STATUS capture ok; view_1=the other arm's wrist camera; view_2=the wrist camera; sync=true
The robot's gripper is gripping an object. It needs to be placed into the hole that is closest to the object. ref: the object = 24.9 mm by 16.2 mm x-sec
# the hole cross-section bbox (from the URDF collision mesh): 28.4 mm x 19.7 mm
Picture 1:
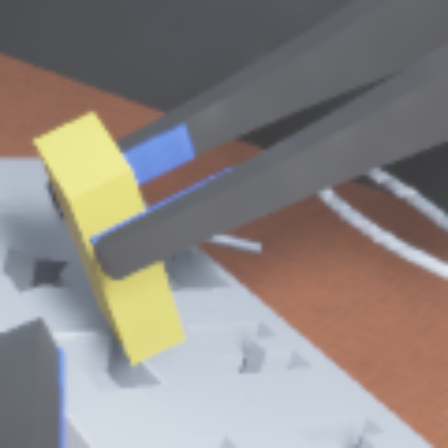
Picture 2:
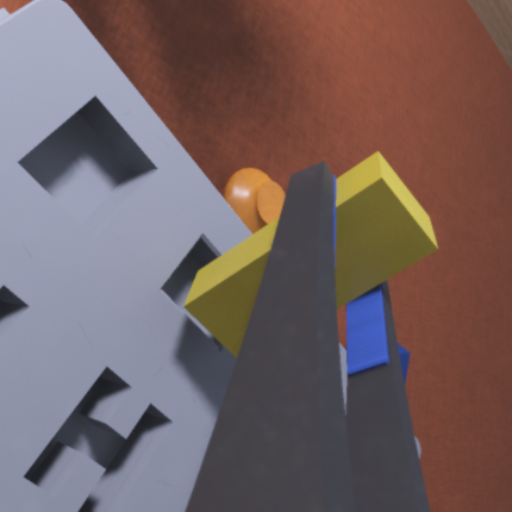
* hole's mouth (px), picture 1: (108, 358)
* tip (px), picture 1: (141, 322)
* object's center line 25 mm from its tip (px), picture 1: (120, 263)
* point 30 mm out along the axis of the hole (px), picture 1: (130, 262)
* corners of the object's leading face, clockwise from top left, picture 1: (98, 305), (150, 281), (186, 339), (132, 365)
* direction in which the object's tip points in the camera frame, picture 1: [0.27, 0.64, 0.72]
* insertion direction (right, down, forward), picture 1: [-0.18, 0.89, 0.43]
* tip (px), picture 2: (220, 316)
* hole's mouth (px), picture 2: (211, 292)
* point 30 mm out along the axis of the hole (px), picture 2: (281, 298)
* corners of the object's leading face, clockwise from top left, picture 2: (198, 271), (252, 325), (243, 365), (183, 306)
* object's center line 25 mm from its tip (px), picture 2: (288, 274)
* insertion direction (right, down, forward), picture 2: [-0.78, 0.10, 0.62]
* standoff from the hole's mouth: 11.0 mm
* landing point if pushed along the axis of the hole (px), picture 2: (196, 313)
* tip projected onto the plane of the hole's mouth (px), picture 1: (133, 356)

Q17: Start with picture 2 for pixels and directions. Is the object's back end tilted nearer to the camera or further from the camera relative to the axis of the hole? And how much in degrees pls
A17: 11 degrees further

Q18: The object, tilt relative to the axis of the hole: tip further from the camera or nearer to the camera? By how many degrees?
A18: 11 degrees nearer

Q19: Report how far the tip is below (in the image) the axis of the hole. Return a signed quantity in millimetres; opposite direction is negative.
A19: 6.7

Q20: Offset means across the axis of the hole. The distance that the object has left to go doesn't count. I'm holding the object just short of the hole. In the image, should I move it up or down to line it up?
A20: up

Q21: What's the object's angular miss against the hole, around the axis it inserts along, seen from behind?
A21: 6 degrees clockwise

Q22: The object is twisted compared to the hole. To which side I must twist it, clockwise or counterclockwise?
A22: Counterclockwise

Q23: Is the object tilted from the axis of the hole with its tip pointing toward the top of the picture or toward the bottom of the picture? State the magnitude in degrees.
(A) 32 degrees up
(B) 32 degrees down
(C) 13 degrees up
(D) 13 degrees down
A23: B

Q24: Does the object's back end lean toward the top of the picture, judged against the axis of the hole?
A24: yes

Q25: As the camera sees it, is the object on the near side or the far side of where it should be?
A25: the near side

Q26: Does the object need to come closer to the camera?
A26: No.
